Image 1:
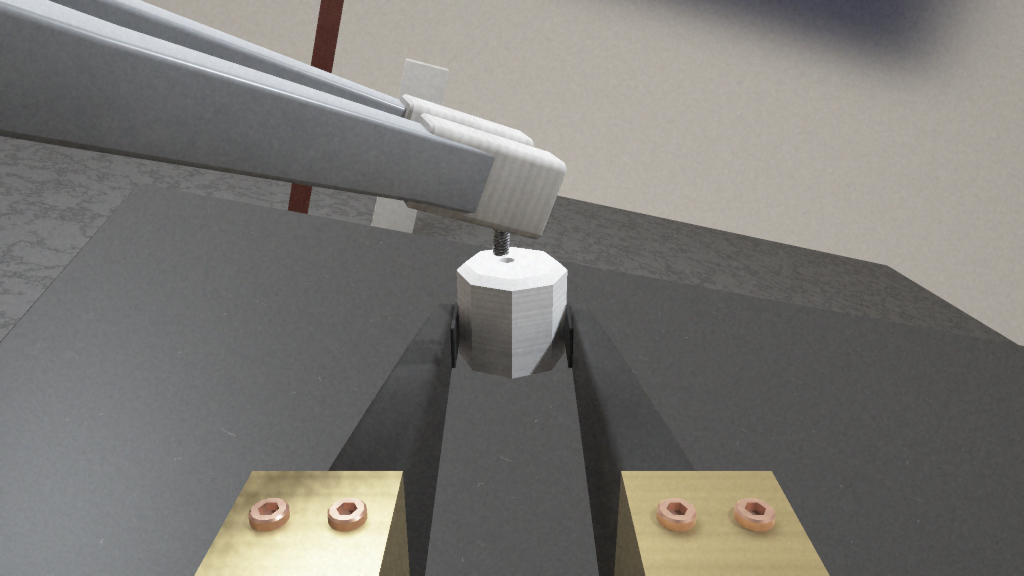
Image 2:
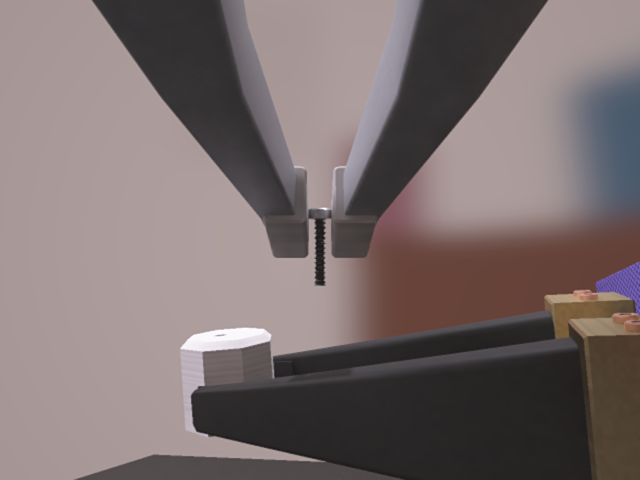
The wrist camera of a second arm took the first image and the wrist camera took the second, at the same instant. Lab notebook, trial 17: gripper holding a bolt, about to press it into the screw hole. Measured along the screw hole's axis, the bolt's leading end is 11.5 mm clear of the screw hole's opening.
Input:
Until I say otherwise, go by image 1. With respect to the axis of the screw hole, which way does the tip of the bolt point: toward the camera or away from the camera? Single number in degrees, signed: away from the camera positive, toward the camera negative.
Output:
4
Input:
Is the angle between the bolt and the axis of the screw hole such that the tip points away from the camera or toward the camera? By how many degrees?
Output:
away, 4°
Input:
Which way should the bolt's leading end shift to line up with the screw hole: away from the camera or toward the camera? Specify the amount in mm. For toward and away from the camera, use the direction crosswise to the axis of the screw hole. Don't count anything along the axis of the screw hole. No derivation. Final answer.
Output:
away, 28.3 mm
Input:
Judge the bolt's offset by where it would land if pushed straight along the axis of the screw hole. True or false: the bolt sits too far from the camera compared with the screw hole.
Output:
False
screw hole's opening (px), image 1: (506, 260)
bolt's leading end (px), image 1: (500, 253)
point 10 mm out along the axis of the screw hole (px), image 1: (506, 215)
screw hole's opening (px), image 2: (220, 335)
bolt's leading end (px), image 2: (320, 285)
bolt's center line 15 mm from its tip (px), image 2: (320, 222)
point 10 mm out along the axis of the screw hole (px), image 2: (217, 296)
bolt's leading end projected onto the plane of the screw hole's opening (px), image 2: (323, 334)
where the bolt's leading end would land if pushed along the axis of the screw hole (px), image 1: (501, 313)
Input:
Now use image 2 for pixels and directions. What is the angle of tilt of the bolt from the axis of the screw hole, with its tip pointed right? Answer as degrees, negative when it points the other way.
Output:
-4
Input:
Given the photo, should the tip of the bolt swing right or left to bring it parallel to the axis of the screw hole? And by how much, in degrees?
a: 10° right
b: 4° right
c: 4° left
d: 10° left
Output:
b
